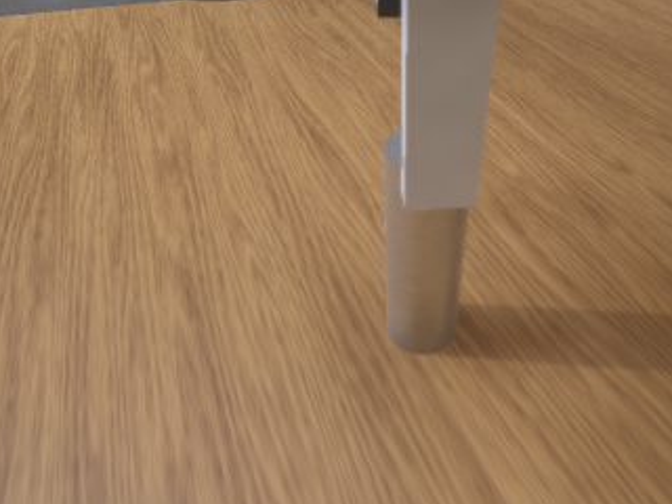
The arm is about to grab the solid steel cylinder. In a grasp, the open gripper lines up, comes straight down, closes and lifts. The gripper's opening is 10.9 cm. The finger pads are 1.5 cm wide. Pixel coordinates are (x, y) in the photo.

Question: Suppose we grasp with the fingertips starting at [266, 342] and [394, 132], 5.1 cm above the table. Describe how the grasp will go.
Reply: The fingers miss it, and close on air.
